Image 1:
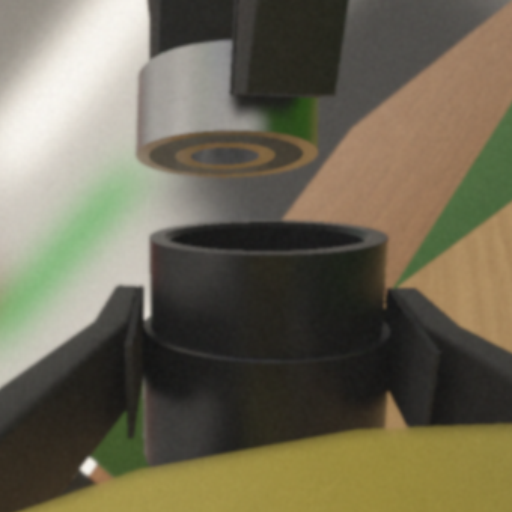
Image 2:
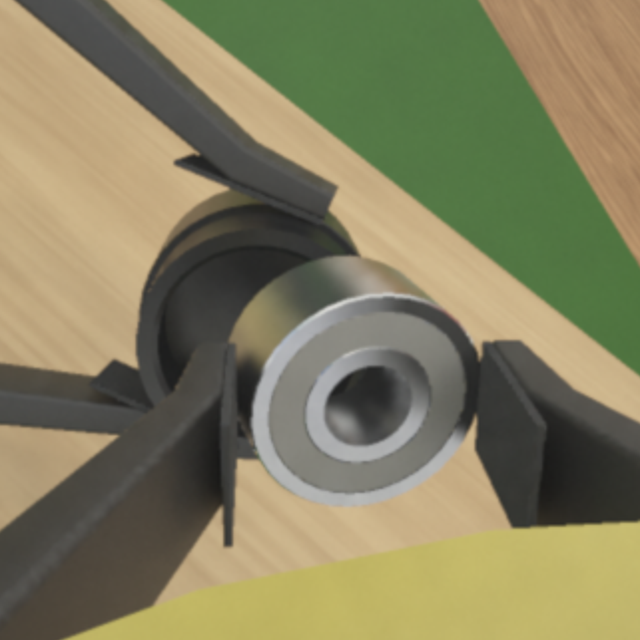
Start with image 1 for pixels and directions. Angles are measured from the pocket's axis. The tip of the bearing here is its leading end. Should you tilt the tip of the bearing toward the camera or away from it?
away

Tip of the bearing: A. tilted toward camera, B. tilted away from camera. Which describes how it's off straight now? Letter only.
A

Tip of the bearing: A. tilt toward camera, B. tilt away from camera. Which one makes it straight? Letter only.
B

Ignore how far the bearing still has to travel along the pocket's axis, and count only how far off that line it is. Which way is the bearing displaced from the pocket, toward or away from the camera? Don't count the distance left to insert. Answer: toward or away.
away

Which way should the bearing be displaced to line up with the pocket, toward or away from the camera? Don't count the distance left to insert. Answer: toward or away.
toward

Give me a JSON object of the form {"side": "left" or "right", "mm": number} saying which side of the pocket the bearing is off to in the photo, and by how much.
{"side": "left", "mm": 7.2}

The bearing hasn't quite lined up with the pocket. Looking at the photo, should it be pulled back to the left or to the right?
It should be pulled back to the right.
